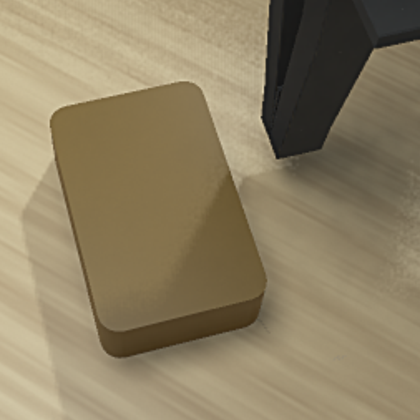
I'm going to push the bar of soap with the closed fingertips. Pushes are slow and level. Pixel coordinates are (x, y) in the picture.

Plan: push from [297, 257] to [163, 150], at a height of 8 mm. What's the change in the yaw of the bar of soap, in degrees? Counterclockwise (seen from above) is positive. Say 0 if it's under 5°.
15
